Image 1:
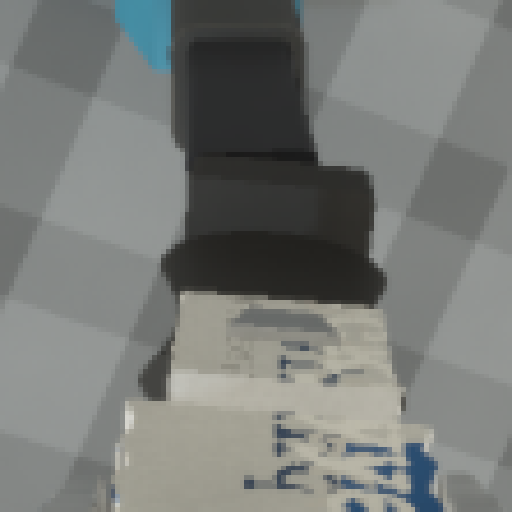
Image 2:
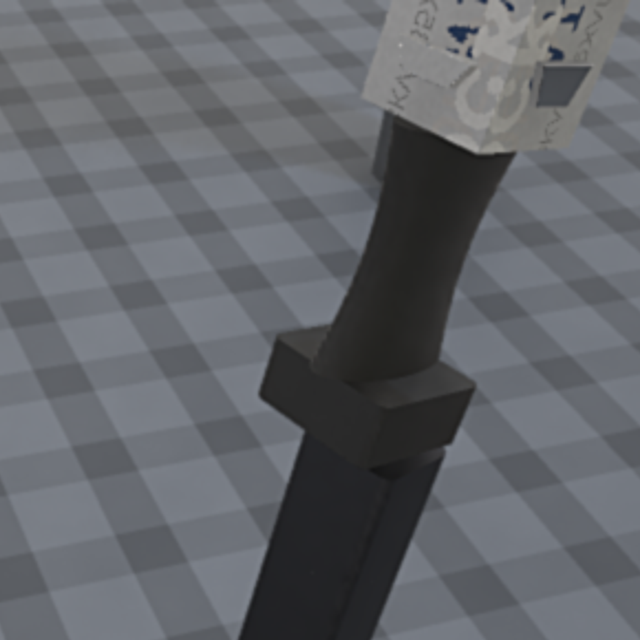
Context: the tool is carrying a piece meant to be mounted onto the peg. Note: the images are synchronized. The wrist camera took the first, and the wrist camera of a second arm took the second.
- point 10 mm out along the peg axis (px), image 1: (256, 245)
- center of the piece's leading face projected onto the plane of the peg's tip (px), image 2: (350, 433)
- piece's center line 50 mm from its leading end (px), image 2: (503, 19)
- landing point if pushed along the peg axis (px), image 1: (273, 239)
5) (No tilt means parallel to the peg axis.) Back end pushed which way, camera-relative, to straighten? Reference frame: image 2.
Toward the camera.
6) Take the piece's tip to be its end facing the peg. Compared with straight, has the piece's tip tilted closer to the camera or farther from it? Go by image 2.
Closer to the camera.
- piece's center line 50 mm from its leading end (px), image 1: (272, 446)
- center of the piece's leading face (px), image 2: (354, 420)
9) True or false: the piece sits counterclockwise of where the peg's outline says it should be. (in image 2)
False.
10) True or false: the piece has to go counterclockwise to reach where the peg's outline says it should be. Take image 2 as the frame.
True.
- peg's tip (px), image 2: (376, 439)
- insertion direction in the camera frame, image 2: [-0.17, 0.80, 0.58]
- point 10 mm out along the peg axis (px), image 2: (400, 372)
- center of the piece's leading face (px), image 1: (274, 245)
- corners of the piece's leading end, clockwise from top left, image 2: (252, 395), (349, 374), (456, 444), (361, 472)
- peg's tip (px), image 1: (253, 215)
